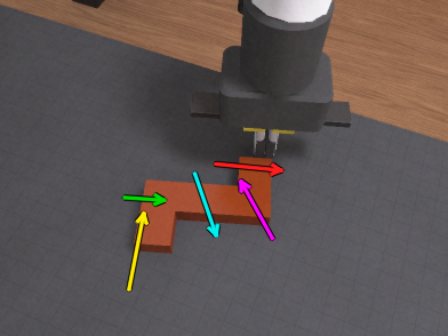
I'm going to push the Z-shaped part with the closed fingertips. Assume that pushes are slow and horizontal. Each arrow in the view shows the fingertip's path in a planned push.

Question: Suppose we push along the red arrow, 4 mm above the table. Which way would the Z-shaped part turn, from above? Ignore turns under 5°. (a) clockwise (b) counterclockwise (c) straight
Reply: a
